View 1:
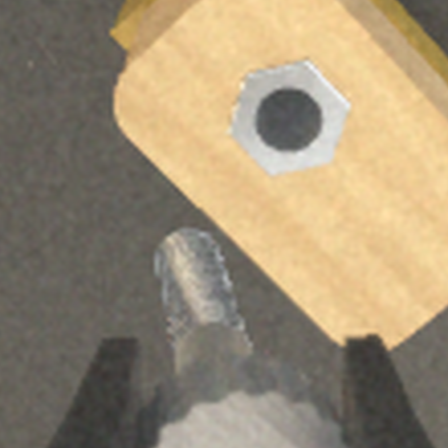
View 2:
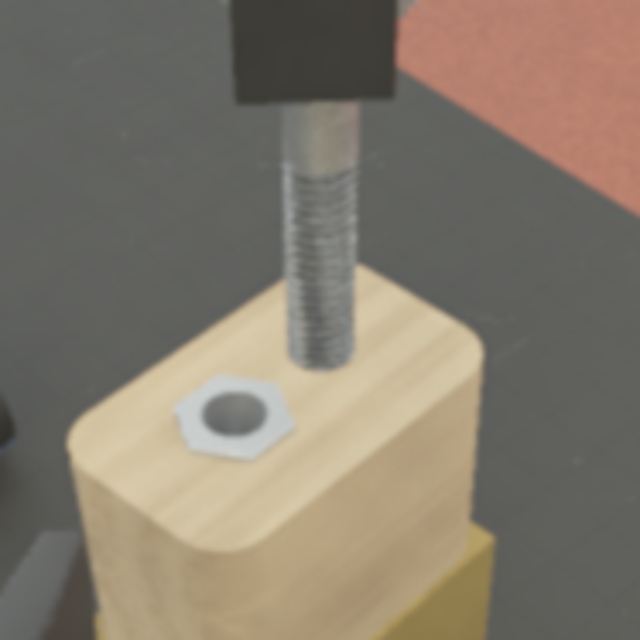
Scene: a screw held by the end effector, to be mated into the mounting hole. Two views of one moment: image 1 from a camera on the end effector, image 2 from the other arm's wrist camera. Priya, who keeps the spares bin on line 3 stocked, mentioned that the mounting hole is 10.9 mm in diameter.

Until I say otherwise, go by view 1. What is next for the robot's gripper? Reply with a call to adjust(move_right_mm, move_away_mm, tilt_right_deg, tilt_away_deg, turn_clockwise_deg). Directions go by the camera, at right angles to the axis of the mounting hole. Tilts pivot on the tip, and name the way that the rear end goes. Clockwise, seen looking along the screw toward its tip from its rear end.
adjust(14.7, -13.9, -9, -1, 0)

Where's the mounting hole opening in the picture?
(288, 120)

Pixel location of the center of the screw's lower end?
(186, 258)

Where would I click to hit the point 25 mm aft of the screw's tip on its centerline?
(207, 335)

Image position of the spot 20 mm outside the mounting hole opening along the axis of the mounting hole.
(291, 159)

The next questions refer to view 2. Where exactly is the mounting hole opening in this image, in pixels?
(234, 414)

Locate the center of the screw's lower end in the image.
(321, 355)

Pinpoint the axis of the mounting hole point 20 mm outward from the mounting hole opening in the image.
(226, 319)

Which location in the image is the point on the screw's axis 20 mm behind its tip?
(320, 230)

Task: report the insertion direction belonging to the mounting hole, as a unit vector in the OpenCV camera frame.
[-0.04, 0.62, 0.78]

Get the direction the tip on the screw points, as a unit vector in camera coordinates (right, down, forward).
[-0.04, 0.73, 0.68]

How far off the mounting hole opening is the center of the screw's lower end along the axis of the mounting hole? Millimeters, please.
25.6 mm

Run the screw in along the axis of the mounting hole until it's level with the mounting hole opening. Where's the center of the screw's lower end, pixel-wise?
(323, 477)

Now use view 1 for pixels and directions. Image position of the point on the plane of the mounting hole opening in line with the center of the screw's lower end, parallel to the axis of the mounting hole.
(194, 198)
